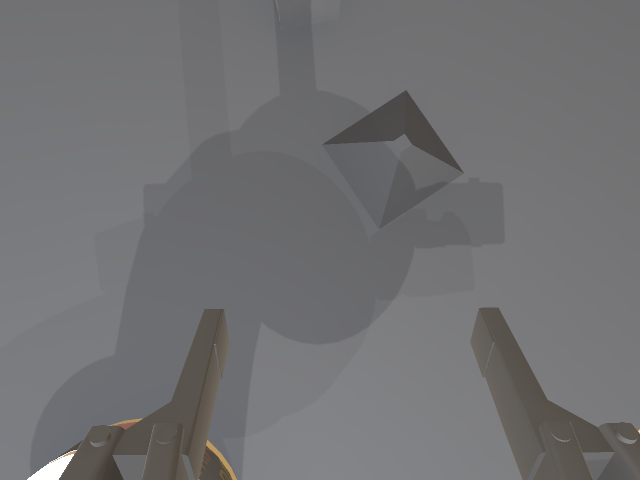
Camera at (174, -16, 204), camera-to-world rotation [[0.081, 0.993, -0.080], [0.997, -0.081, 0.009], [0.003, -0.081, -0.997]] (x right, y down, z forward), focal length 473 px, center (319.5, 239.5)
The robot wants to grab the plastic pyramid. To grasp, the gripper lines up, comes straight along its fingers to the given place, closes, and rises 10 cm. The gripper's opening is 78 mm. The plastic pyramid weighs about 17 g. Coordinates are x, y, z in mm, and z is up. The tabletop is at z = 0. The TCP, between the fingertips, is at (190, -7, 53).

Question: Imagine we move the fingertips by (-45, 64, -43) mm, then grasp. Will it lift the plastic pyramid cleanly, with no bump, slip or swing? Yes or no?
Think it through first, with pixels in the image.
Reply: Open fingertips: (394, 192) and (583, 191)
Their height above the table: 11 mm
Way in: a finger hits the plastic pyramid at (393, 178).
Answer: No
